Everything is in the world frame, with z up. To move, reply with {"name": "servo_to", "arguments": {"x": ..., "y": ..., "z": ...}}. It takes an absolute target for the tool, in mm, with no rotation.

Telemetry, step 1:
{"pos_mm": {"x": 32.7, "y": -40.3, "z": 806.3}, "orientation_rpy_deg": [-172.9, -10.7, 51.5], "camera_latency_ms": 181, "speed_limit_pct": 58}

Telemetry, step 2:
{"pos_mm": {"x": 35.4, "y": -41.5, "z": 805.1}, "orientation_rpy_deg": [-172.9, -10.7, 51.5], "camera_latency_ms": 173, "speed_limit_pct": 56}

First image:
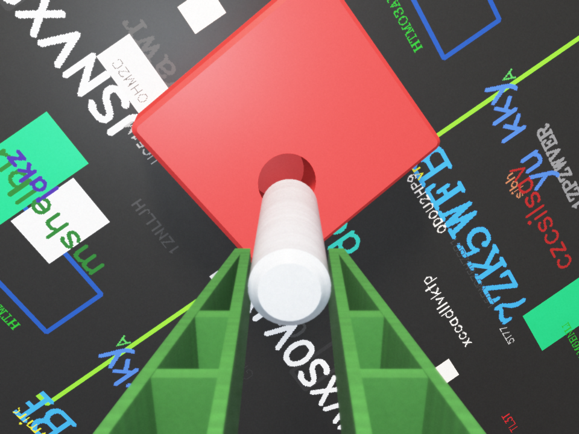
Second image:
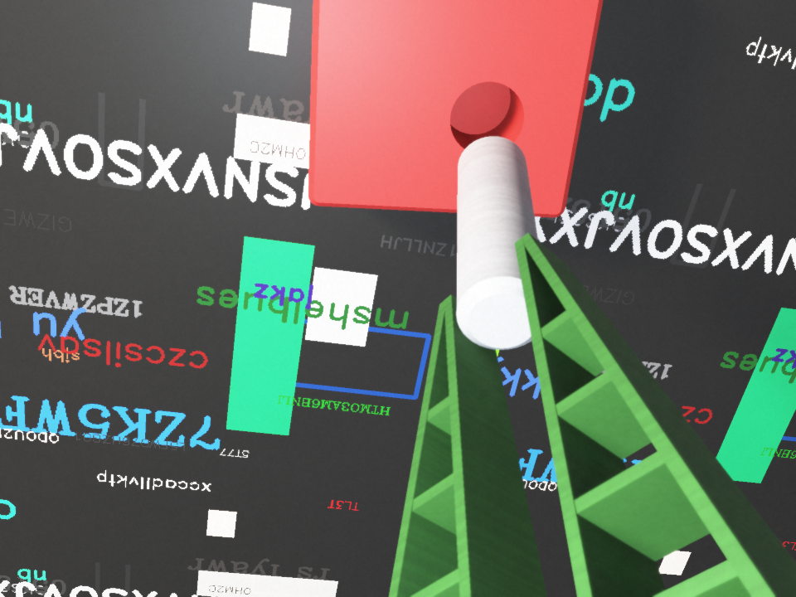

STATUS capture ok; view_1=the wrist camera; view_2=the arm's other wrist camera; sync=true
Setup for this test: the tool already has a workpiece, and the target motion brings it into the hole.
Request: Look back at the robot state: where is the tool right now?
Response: {"x": 35.4, "y": -41.5, "z": 805.1}
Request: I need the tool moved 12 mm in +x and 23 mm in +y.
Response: {"name": "servo_to", "arguments": {"x": 47.4, "y": -18.5, "z": 805.1}}
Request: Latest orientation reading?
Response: [-172.9, -10.7, 51.5]
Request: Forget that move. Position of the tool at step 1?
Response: {"x": 32.7, "y": -40.3, "z": 806.3}
